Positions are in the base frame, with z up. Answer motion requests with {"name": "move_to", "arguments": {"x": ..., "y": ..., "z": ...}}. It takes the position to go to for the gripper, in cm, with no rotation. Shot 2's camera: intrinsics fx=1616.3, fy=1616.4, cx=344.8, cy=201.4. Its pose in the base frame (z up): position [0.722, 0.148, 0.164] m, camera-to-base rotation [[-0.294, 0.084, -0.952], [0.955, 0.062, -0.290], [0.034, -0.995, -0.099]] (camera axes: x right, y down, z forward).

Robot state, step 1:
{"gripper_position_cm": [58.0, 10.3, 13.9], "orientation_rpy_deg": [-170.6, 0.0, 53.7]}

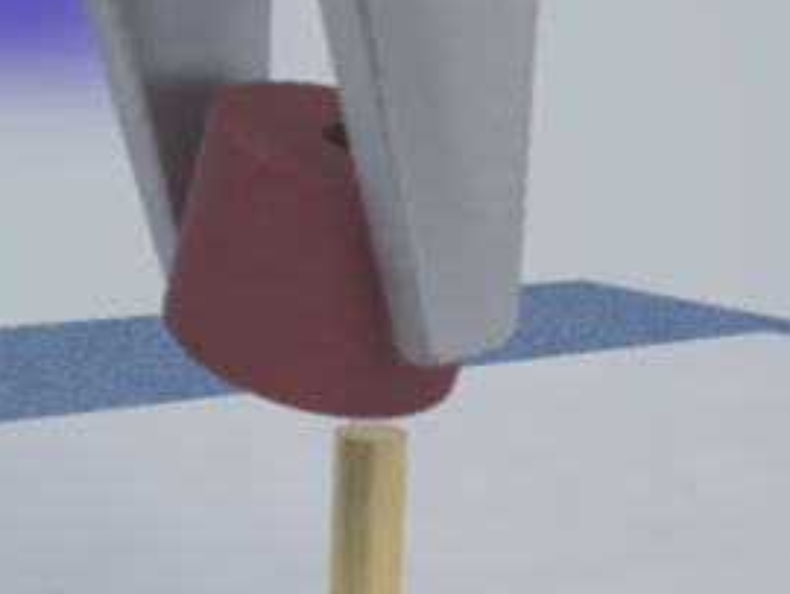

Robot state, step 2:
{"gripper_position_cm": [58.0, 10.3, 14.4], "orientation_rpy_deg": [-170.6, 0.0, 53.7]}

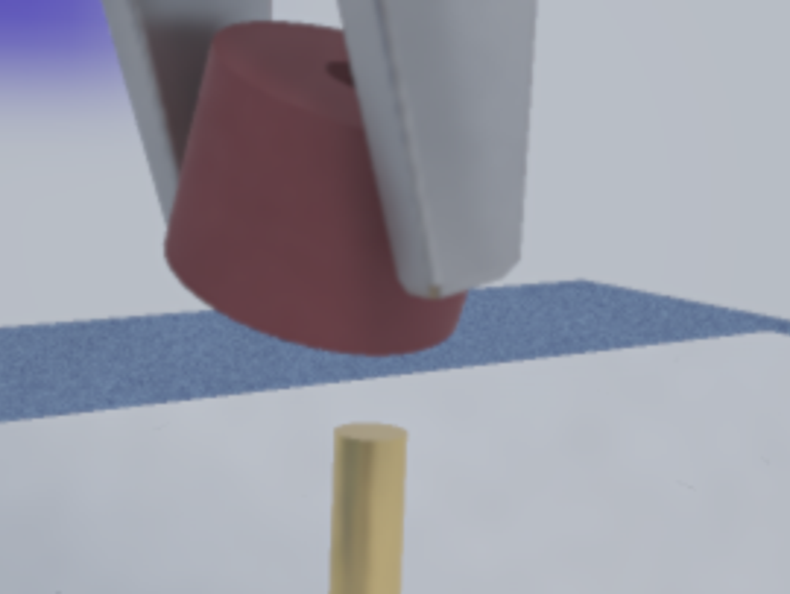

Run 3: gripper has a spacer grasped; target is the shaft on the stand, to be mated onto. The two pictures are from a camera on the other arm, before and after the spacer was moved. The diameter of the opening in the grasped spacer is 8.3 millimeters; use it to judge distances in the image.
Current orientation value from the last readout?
[-170.6, 0.0, 53.7]
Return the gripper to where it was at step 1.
{"name": "move_to", "arguments": {"x": 58.0, "y": 10.3, "z": 13.9}}
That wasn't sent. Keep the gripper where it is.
{"name": "move_to", "arguments": {"x": 58.0, "y": 10.3, "z": 14.4}}
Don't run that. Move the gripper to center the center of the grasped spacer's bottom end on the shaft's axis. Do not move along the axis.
{"name": "move_to", "arguments": {"x": 57.8, "y": 10.9, "z": 14.4}}
